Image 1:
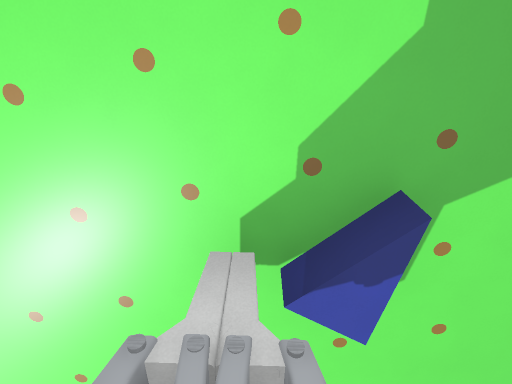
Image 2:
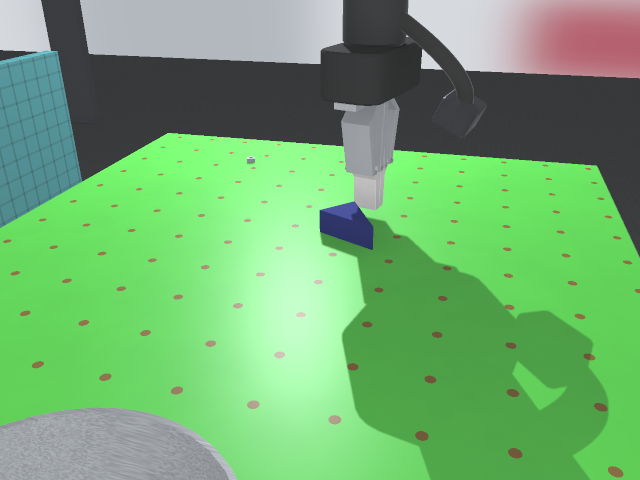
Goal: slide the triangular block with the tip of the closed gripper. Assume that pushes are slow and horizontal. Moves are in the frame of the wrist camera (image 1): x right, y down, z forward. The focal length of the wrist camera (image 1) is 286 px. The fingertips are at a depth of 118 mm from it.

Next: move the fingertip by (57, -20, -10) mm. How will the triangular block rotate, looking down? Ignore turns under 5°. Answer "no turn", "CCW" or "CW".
CW

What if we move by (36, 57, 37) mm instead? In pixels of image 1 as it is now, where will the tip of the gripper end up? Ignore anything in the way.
(305, 362)
